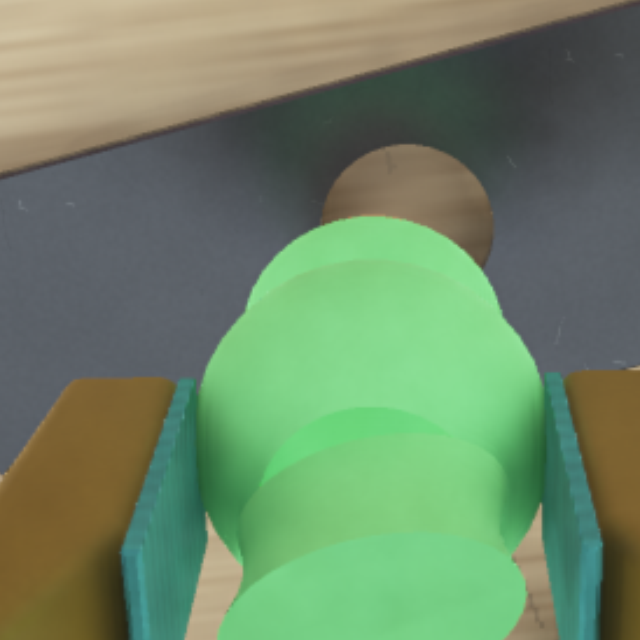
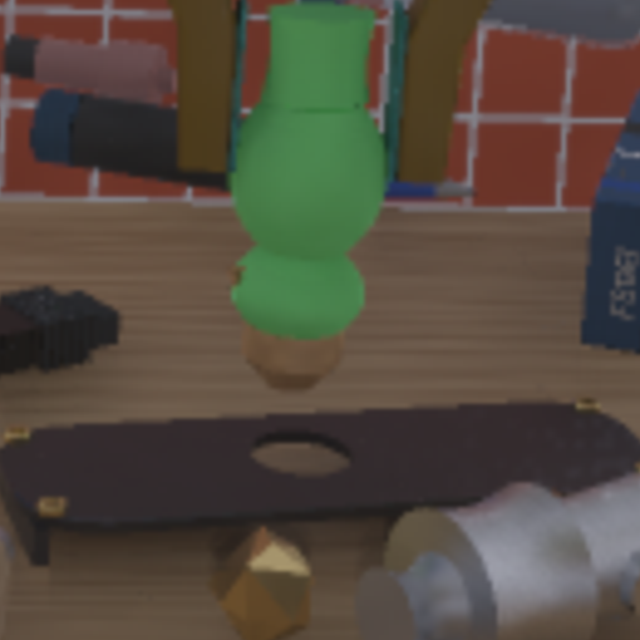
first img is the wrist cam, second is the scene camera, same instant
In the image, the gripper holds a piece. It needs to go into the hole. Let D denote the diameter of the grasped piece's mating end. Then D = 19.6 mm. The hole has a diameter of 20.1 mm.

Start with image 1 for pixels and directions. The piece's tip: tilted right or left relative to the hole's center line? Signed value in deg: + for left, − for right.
1
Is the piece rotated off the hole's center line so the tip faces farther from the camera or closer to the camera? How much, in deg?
0 degrees
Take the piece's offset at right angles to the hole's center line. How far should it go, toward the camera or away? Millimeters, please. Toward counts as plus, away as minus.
+2.4 mm
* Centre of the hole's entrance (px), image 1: (407, 230)
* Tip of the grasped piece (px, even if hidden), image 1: (374, 288)
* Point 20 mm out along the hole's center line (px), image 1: (408, 283)
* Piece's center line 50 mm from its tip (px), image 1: (372, 479)
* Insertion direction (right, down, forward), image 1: [-0.03, -0.42, 0.91]
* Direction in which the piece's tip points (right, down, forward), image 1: [-0.04, -0.42, 0.91]
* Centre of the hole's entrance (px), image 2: (301, 452)
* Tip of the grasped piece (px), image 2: (288, 382)
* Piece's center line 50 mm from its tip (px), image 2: (312, 129)
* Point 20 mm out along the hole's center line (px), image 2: (309, 352)
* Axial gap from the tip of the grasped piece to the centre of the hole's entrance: 14.8 mm
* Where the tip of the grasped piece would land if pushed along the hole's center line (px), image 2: (282, 456)
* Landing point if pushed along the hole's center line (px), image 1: (376, 249)
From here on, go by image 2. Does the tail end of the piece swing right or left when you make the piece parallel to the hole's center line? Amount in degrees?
Left, 1 degree
